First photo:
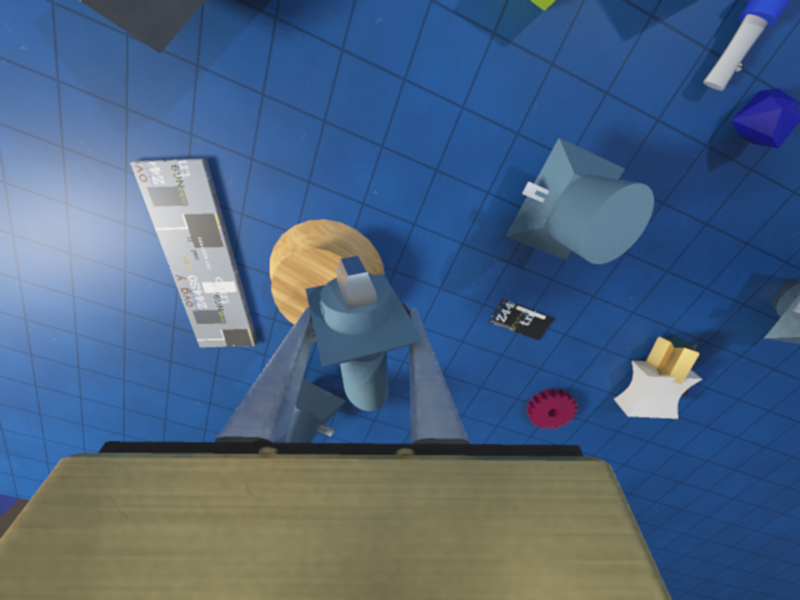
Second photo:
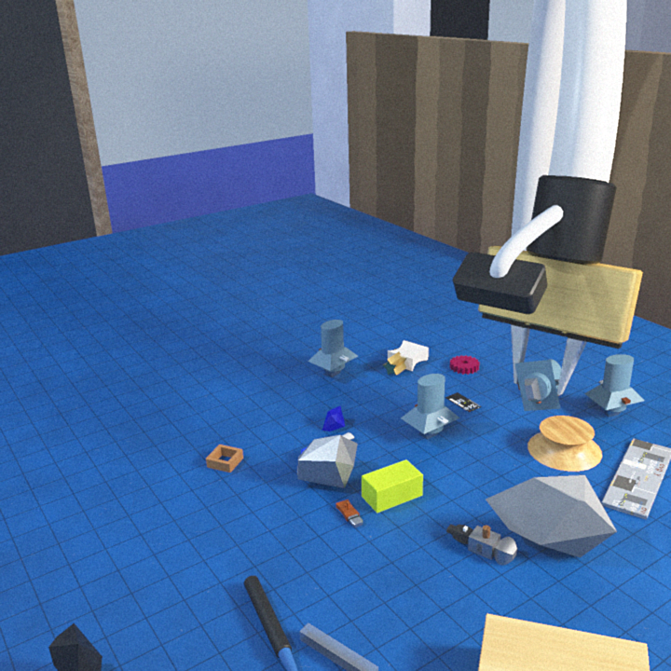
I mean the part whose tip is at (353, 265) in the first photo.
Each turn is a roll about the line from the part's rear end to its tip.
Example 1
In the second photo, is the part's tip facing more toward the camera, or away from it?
toward
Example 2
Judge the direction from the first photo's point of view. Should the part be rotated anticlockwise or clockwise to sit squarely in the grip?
clockwise
